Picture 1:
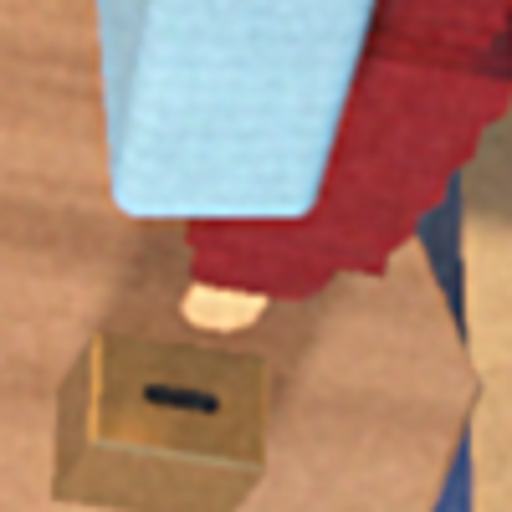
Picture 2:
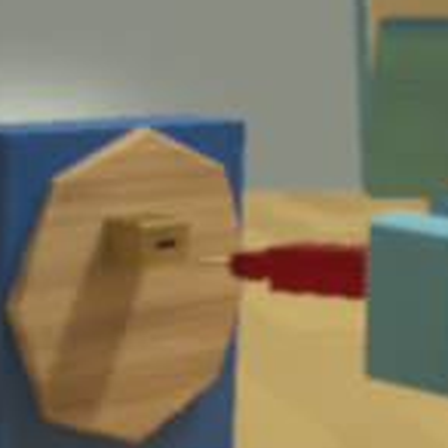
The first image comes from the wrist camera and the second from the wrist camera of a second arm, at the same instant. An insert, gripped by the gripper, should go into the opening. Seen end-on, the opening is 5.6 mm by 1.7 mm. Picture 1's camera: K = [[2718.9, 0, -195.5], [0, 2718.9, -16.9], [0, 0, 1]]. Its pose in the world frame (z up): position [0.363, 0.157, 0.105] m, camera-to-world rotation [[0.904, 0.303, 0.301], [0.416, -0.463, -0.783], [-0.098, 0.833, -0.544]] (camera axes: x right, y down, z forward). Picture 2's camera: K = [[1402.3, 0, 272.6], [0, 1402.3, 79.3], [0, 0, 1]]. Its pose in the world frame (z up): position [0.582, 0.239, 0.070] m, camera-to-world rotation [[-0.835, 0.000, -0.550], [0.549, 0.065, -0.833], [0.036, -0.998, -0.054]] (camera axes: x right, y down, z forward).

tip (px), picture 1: (211, 323)
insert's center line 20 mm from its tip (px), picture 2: (283, 266)
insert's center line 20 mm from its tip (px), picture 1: (284, 206)
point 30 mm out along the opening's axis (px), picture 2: (283, 268)
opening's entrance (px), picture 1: (181, 398)
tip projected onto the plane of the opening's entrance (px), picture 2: (167, 253)
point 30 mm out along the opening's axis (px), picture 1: (325, 200)
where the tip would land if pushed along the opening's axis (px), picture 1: (175, 374)
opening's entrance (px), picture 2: (165, 244)

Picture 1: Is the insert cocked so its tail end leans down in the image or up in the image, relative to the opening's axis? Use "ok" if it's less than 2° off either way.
down

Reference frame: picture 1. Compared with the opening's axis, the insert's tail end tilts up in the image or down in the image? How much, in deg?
4° down

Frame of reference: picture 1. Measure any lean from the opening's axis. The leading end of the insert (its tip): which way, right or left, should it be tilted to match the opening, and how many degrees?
Left, 5°

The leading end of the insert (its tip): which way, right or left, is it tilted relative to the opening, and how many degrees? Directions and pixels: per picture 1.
Right, 5°
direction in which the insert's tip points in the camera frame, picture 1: [-0.09, 0.46, 0.88]
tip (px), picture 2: (198, 260)

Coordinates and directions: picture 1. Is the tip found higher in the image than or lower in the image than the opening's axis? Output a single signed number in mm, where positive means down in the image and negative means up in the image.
-1.8

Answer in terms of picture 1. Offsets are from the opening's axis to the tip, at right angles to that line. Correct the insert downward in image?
Yes
